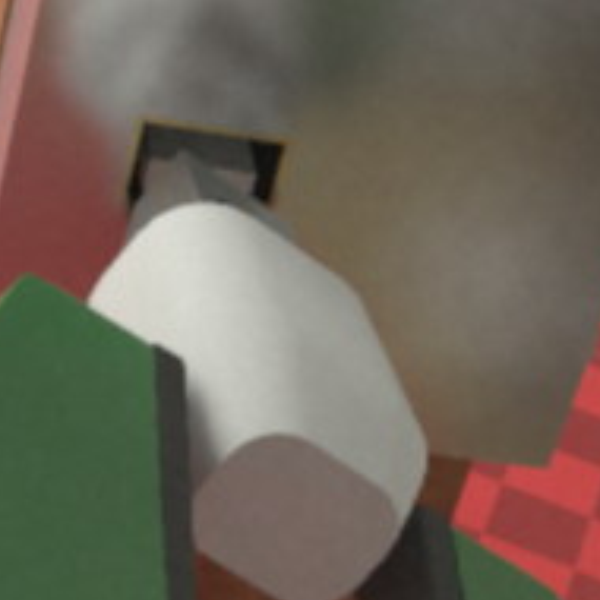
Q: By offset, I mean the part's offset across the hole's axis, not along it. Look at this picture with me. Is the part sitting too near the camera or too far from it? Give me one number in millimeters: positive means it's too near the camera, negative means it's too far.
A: -1.7 mm
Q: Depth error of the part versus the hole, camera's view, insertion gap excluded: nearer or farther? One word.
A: farther
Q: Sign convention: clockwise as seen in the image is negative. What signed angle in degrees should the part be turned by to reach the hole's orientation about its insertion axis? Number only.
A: 27
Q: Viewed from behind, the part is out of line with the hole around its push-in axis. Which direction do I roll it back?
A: Counterclockwise
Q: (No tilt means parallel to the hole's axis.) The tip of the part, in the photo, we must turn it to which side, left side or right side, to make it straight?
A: right
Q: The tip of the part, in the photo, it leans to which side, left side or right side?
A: left
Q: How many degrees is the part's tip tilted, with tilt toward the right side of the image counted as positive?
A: -4°
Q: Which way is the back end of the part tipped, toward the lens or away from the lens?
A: Toward the lens
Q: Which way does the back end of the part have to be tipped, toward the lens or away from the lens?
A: Away from the lens
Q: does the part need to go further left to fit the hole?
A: no
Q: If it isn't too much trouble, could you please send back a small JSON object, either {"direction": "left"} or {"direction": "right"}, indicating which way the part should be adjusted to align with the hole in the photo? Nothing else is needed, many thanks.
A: {"direction": "right"}
